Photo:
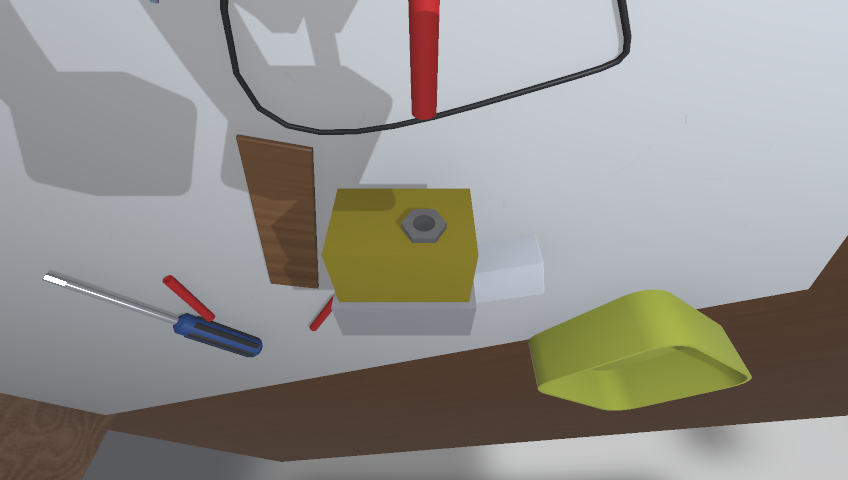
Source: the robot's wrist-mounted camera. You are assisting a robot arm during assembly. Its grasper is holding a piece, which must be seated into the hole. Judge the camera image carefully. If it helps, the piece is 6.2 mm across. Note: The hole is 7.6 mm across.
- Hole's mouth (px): [424, 223]
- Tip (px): [424, 112]
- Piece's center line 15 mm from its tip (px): [424, 48]
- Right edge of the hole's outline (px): [435, 223]
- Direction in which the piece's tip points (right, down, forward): [0.00, 0.64, 0.77]
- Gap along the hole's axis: 39.6 mm
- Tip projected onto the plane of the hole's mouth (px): [424, 221]
